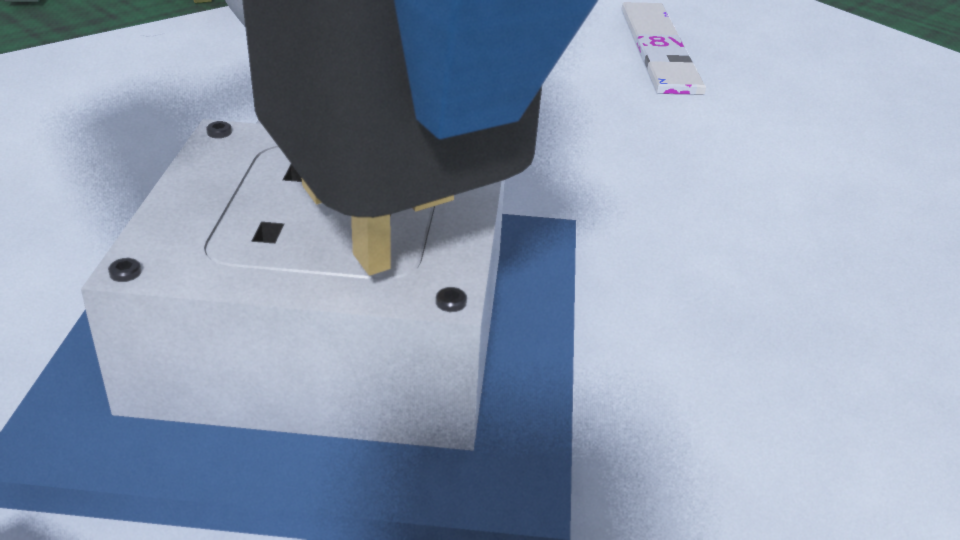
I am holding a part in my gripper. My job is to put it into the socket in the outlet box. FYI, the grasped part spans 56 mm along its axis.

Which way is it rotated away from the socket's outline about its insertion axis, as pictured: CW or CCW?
CCW
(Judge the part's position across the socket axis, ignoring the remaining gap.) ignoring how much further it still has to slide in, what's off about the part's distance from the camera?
it's too close
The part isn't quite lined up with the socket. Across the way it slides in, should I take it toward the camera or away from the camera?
away
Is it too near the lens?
Yes
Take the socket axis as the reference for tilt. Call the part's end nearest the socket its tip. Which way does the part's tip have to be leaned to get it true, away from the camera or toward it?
Toward
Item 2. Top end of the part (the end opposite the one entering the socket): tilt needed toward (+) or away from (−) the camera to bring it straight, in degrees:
-5°
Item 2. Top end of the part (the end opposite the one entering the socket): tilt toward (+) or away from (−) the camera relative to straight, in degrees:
5°
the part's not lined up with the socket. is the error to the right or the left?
to the right
